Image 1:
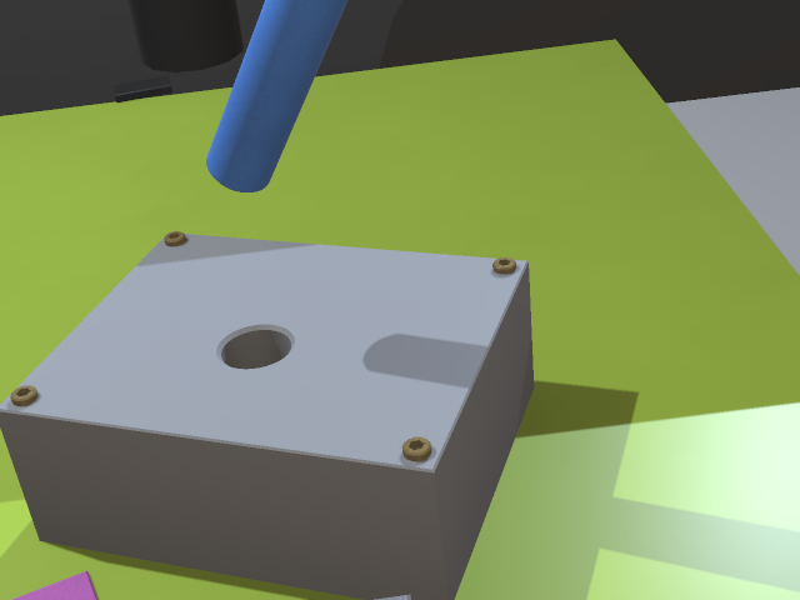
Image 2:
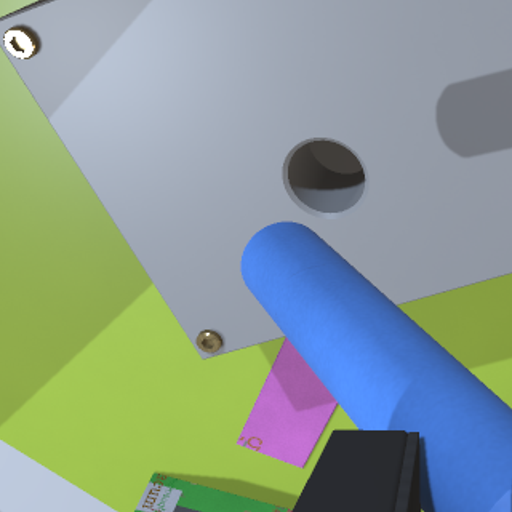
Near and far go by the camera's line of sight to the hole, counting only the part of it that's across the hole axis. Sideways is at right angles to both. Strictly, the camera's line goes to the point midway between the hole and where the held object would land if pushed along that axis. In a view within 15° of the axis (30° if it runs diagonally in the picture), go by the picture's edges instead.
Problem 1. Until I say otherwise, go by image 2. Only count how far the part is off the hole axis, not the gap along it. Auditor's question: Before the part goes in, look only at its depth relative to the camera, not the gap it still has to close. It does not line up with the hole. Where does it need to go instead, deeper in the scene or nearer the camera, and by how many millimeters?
Deeper in the scene, 3.8 mm
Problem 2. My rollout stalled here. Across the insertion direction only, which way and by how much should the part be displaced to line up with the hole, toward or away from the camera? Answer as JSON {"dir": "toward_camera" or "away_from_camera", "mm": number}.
{"dir": "away_from_camera", "mm": 3.8}
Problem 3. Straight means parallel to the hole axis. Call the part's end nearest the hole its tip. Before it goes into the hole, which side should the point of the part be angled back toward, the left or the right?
It should be angled back toward the right.
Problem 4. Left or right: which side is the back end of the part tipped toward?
Right
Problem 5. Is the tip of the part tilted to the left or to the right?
The tip is tilted to the left.
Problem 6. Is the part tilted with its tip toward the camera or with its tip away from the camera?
It's tilted 20.3° with its tip away from the camera.
